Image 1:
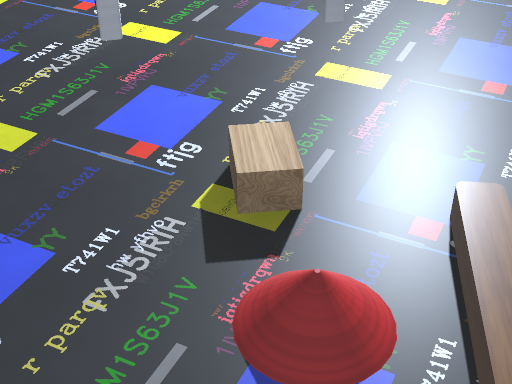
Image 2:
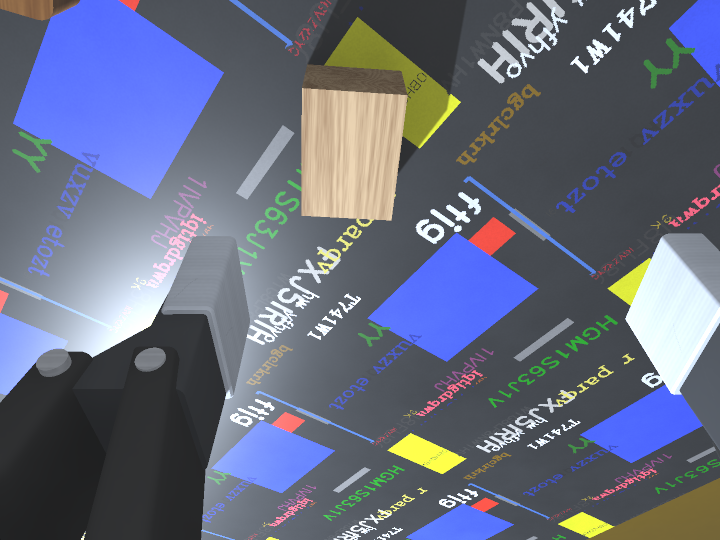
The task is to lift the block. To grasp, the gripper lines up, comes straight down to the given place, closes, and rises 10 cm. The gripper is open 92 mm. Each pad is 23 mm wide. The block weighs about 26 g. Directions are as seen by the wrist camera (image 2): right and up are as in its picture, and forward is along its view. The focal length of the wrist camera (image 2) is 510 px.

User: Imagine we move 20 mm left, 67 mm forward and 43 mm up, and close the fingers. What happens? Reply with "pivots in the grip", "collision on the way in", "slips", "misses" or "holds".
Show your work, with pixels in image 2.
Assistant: Open fingertips: [231, 157] and [484, 156]
Their height above the table: 21 mm
Way in: clear.
The fingers overlap it by 5 mm from their tips.
Width at the pads: 34 mm
Once gripped, the pads press on it head-on.
Weight: about 26 g
Center of mass: [350, 144], 1 mm horizontally from the middle of where it's gripped
The pads can hold that.
Answer: holds
